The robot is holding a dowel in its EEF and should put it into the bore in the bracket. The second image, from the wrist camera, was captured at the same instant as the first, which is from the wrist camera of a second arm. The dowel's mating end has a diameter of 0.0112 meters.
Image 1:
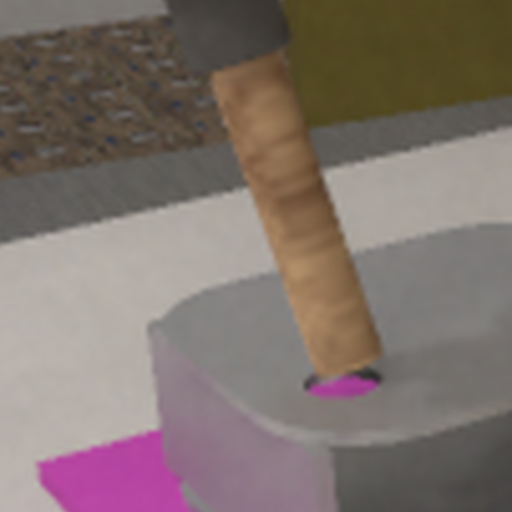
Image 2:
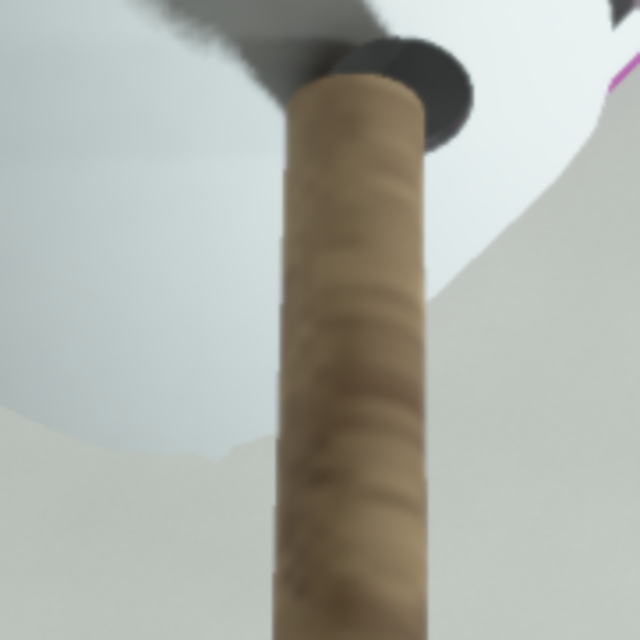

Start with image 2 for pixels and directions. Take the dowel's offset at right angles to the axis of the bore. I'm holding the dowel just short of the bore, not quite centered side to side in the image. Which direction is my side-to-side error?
Leftward.
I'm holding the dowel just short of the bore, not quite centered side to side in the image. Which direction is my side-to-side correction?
Rightward.
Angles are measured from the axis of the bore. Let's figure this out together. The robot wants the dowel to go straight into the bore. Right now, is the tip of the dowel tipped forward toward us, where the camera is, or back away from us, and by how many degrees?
Forward toward us, 16 degrees.
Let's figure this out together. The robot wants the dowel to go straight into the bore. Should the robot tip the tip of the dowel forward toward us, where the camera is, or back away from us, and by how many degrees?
Back away from us, 16 degrees.
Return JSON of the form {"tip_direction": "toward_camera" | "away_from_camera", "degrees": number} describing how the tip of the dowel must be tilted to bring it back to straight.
{"tip_direction": "away_from_camera", "degrees": 16}
